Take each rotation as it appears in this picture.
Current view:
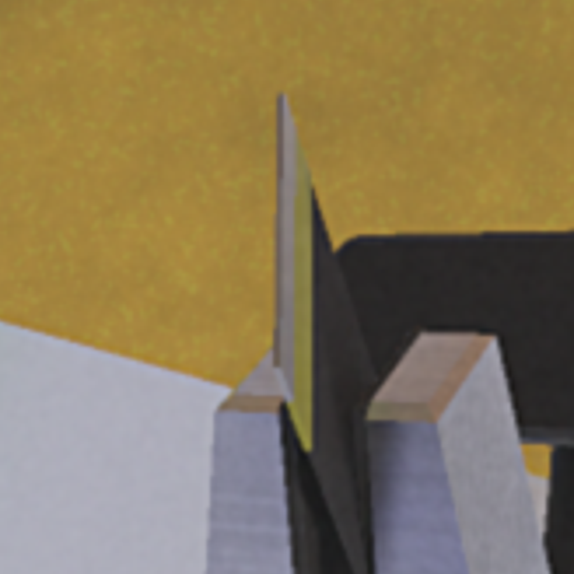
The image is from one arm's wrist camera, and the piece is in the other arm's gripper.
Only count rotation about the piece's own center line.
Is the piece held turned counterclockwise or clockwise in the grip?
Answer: counterclockwise
